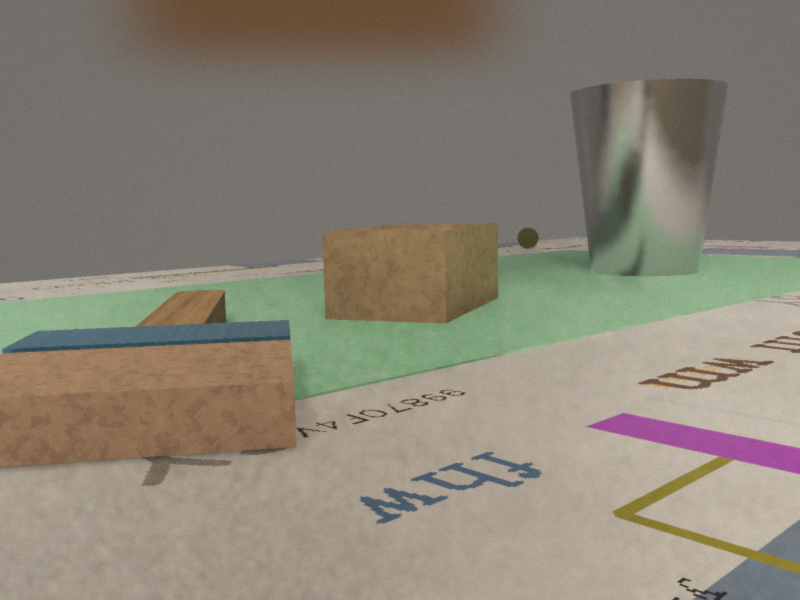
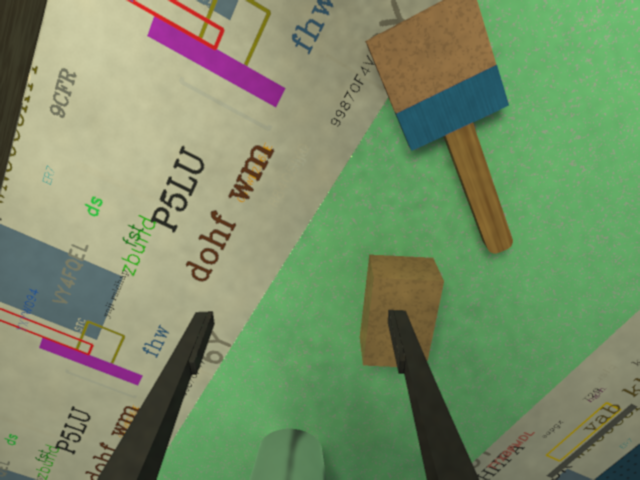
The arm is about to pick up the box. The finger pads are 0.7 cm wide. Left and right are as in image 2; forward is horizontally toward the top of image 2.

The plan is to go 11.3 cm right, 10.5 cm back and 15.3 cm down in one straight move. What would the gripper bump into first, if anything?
The box
